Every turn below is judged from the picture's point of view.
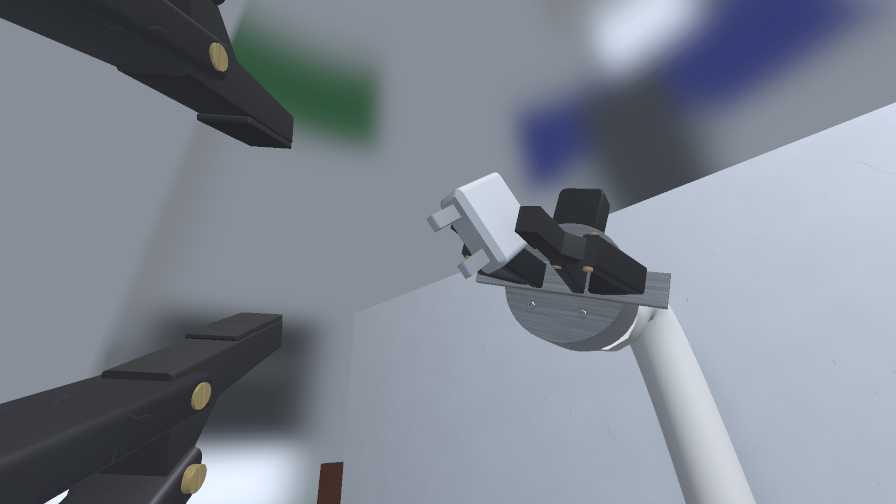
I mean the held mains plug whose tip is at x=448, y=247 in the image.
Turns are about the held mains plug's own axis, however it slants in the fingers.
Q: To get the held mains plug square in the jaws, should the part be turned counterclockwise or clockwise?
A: clockwise

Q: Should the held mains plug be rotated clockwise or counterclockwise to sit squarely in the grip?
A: clockwise
